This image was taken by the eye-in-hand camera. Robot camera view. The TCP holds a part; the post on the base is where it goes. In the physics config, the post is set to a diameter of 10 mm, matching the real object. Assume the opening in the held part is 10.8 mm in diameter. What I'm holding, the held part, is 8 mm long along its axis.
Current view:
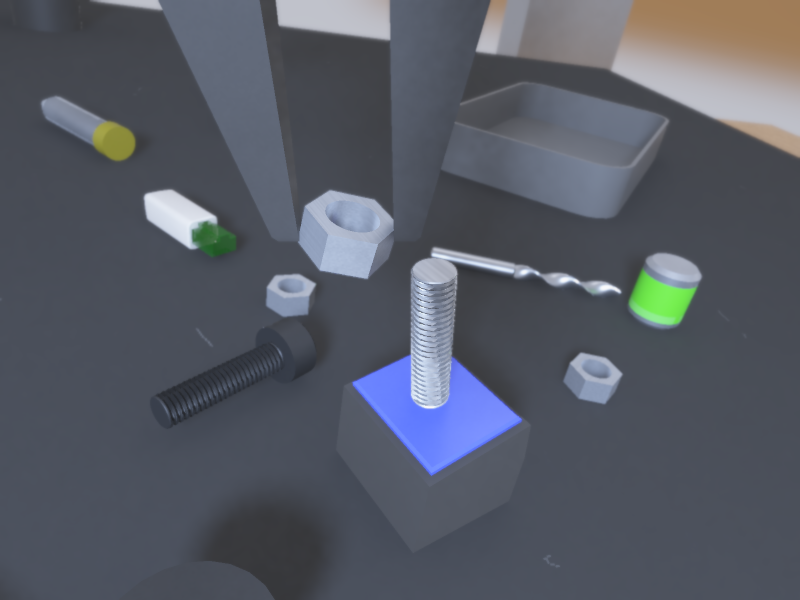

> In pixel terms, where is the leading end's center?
(343, 251)
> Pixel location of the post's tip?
(434, 269)
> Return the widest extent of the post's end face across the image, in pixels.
45
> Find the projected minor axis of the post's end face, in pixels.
26
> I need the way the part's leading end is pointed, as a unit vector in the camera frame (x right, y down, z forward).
[-0.28, 0.74, 0.61]
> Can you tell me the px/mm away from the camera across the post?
2.7
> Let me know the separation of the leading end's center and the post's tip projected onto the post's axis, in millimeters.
6.8
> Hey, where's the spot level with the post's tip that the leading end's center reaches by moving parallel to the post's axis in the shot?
(345, 279)
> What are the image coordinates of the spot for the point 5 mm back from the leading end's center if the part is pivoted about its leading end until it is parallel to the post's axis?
(341, 229)
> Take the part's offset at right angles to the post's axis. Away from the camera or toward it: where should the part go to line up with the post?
Away from it
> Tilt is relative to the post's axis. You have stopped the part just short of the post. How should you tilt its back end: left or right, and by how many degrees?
Left, 16.3°
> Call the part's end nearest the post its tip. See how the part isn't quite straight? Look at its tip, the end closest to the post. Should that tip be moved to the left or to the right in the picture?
Right
